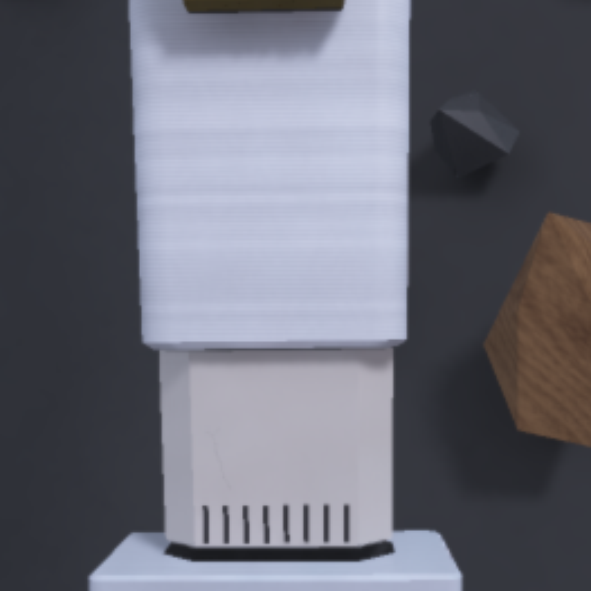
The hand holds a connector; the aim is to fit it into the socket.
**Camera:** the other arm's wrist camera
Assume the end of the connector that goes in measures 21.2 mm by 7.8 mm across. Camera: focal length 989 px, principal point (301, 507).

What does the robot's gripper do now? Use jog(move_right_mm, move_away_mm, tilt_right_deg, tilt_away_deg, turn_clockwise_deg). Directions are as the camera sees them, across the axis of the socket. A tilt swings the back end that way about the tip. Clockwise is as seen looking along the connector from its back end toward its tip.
jog(0.0, 0.0, 0, 0, 0)
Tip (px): (278, 539)
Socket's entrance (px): (279, 551)
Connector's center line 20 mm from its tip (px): (275, 323)
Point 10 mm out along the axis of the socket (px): (277, 445)
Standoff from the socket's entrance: 1.1 mm
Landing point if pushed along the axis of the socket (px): (279, 551)
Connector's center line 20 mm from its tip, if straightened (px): (275, 323)
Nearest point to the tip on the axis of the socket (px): (278, 539)
